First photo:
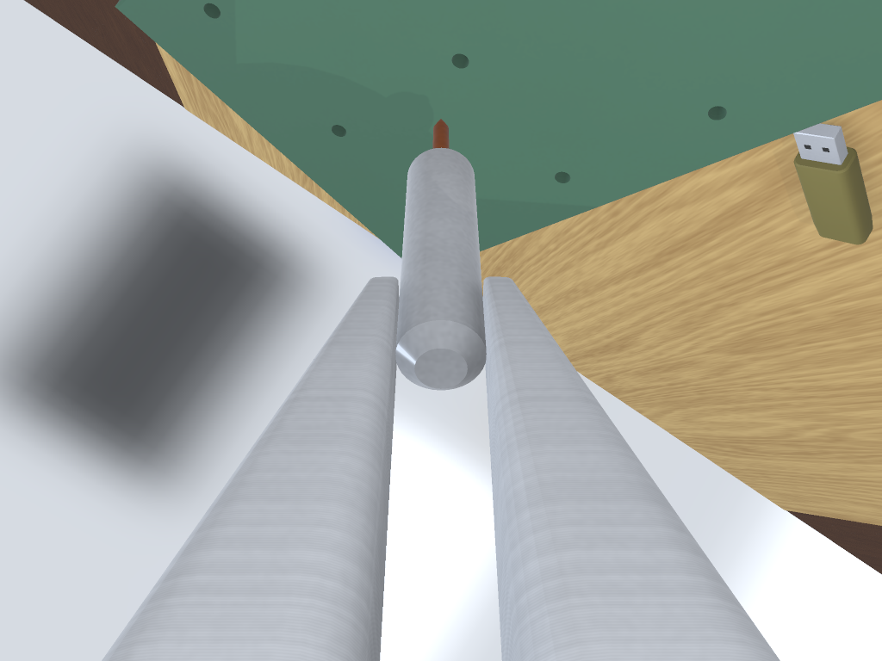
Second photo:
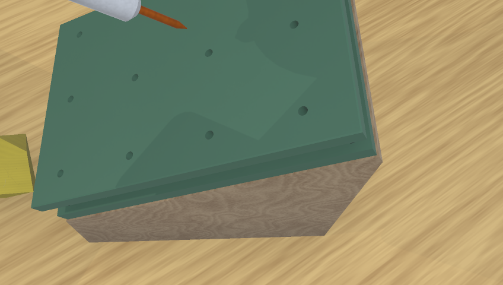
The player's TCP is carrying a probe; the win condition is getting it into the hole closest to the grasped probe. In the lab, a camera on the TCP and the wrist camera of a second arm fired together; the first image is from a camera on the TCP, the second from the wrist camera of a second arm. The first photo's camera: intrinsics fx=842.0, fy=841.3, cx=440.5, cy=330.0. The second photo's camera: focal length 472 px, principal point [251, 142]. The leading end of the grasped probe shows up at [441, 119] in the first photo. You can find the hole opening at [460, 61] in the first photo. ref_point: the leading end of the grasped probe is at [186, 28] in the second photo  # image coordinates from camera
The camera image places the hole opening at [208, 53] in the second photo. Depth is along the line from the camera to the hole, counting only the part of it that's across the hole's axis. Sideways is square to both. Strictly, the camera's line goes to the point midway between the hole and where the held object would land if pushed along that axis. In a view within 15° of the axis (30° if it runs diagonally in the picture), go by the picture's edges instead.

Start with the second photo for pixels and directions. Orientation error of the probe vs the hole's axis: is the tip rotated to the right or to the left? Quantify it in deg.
Right, 21°
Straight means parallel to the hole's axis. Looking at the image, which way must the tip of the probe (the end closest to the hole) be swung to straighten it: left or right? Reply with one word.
left
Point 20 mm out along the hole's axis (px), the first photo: [434, 144]
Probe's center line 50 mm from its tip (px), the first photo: [441, 307]
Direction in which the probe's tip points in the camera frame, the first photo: [0.00, -0.61, 0.79]
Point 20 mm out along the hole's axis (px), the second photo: [174, 18]
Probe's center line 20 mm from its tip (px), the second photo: [128, 4]
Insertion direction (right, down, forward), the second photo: [0.43, 0.37, 0.83]
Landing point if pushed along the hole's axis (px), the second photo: [209, 52]
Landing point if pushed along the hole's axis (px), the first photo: [458, 62]
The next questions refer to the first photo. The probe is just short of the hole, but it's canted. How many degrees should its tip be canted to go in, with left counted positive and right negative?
-7°
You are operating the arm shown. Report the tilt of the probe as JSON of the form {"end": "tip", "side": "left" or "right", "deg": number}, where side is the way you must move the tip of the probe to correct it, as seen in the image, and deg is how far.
{"end": "tip", "side": "right", "deg": 7}
